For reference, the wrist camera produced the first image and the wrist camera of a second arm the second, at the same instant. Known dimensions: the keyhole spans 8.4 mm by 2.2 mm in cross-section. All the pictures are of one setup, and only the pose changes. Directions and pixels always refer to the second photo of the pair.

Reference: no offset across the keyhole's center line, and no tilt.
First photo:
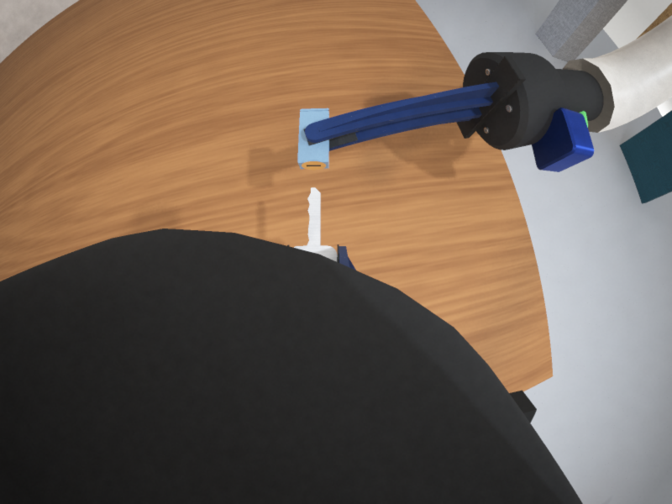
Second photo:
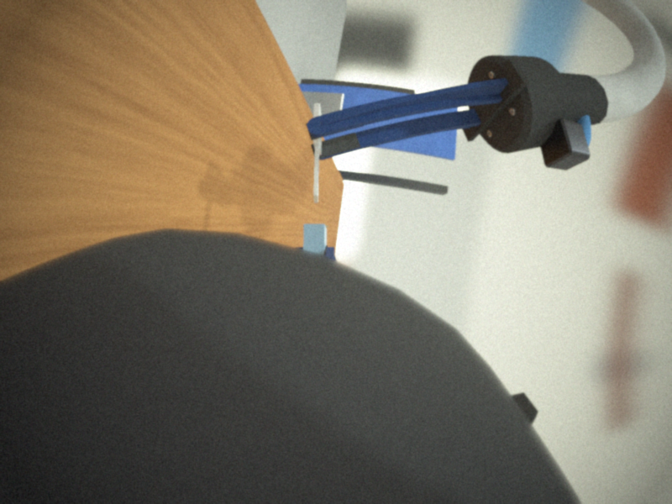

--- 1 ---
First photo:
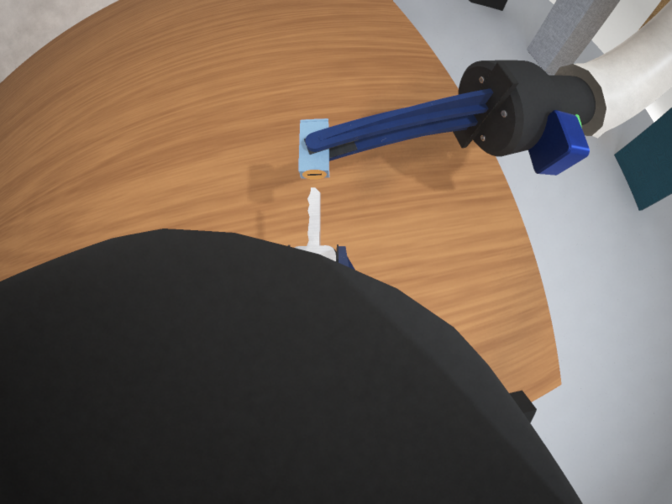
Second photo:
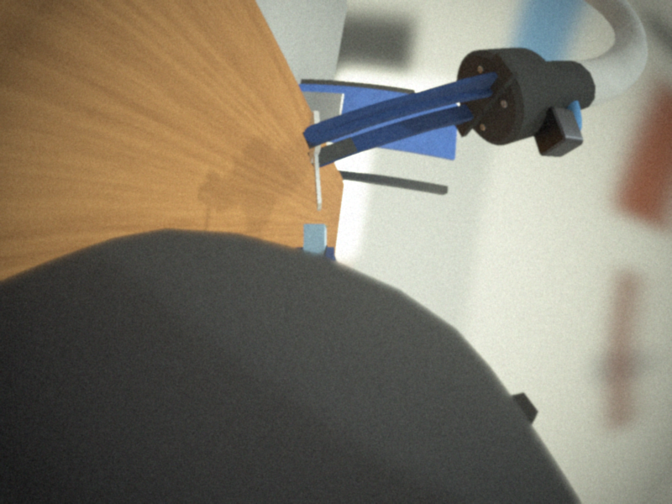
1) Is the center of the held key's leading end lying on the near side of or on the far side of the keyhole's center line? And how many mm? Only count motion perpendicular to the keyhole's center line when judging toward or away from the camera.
far side, 0.3 mm
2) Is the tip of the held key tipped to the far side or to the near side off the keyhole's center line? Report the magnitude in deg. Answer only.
near side, 1.5°
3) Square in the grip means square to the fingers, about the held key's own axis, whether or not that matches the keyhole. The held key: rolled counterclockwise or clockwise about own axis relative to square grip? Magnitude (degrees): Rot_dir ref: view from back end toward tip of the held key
counterclockwise, 13.3°
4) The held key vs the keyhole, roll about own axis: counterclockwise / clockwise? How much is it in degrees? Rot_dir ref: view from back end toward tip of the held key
counterclockwise, 13.3°
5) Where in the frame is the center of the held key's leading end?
[318, 210]
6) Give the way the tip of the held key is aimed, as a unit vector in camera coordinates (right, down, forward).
[0.09, 0.99, -0.07]
